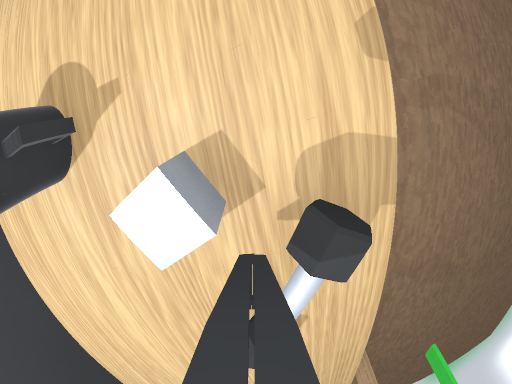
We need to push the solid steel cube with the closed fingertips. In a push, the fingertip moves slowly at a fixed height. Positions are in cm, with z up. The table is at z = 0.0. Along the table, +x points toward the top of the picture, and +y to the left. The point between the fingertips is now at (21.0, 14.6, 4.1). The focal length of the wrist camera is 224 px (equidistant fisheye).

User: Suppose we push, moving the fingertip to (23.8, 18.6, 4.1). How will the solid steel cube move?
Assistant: It slides, and turns counterclockwise by about 15° (seen from above).

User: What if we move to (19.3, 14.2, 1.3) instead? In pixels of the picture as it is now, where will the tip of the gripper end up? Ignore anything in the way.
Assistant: (258, 254)

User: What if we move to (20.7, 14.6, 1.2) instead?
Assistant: (252, 237)

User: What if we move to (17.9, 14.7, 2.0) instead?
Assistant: (251, 272)
